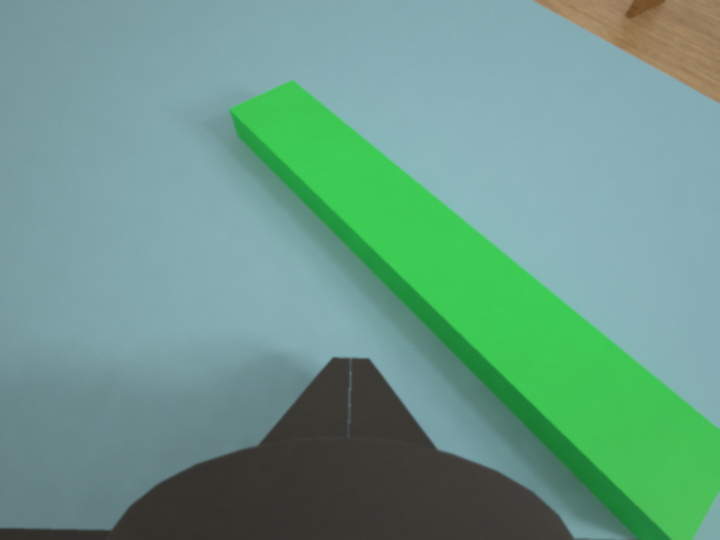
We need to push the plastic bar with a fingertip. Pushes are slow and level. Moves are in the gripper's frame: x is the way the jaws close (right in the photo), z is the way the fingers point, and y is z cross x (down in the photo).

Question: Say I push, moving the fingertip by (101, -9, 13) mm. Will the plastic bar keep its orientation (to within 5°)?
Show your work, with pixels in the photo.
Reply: The push goes from (350, 375) to (636, 337).
In the photo, it goes mostly right.
The center of mass is at (420, 248). Projected to the push's height, it's at (421, 244).
The push's line passes below the center of mass.
Pushing right, below the center of mass, turns it counterclockwise.
Answer: No
